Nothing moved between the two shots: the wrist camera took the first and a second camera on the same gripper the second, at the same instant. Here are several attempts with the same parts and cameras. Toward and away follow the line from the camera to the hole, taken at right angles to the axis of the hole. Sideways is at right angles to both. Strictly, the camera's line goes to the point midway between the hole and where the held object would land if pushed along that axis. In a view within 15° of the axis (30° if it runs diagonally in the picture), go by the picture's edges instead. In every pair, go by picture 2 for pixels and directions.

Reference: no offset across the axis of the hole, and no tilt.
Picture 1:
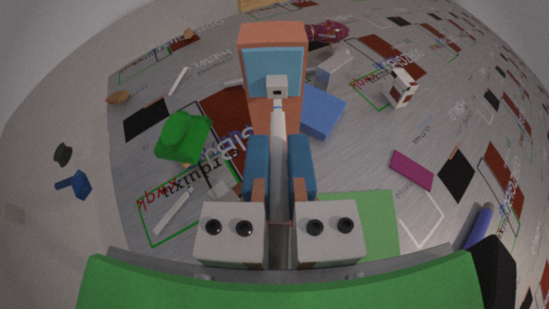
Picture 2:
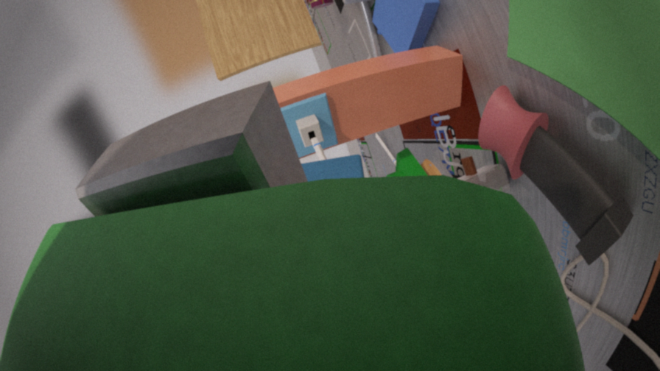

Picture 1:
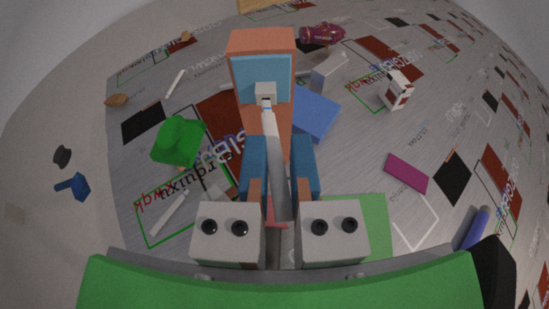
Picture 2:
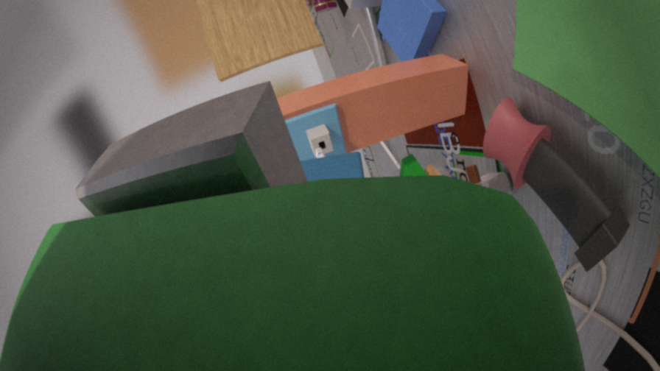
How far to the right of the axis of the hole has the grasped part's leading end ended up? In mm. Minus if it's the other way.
-3
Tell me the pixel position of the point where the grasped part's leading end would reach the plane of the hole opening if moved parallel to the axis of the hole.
(316,147)

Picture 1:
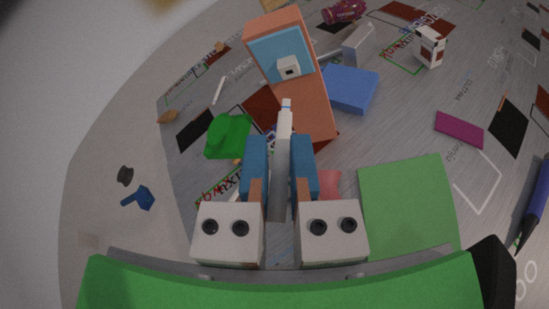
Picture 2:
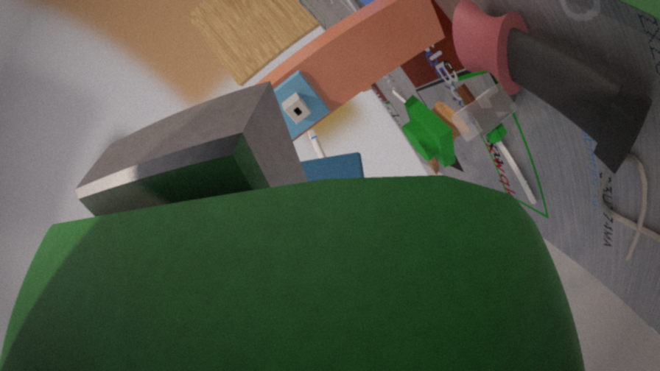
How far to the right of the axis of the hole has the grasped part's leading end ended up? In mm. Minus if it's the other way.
1
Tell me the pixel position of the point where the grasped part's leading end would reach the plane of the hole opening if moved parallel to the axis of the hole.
(302,114)

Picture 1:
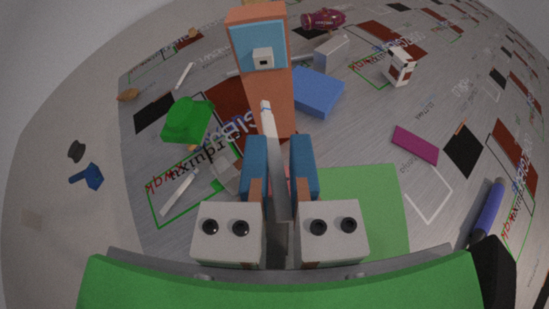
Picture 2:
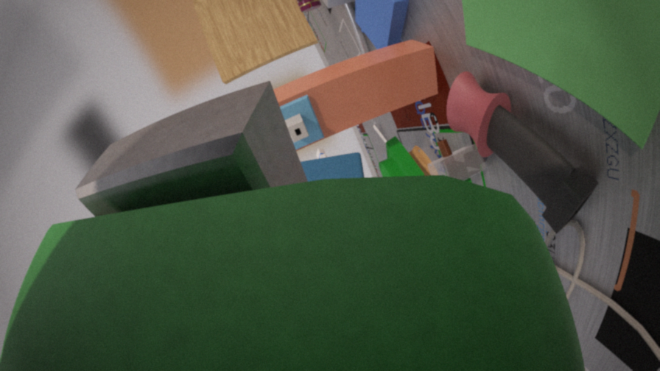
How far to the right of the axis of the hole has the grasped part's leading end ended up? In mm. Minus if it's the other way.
6
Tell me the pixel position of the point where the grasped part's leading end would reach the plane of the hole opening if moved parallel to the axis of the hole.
(307,127)

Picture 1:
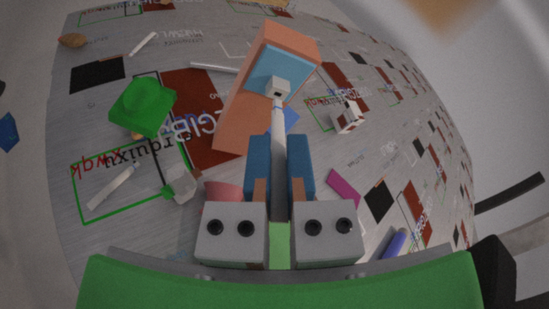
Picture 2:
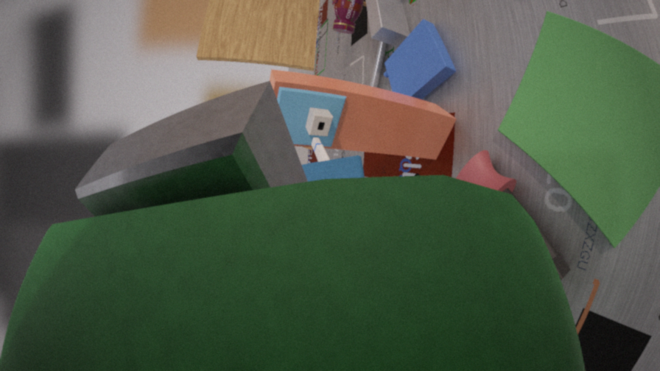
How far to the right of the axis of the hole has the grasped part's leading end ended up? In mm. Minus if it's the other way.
-6
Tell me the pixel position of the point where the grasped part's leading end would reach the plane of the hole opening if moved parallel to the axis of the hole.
(310,130)

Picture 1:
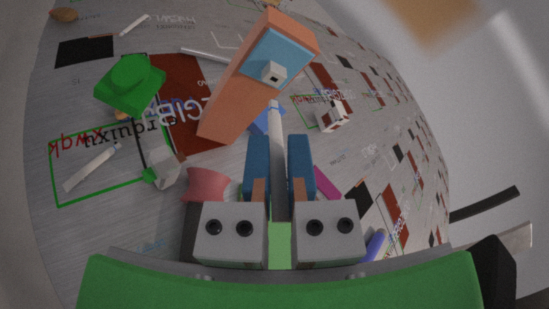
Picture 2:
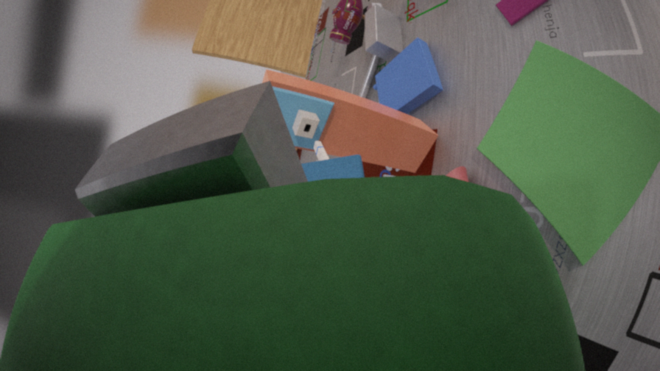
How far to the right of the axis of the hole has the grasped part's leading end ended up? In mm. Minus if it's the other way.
1
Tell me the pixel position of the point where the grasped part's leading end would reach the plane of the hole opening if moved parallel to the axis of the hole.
(309,128)
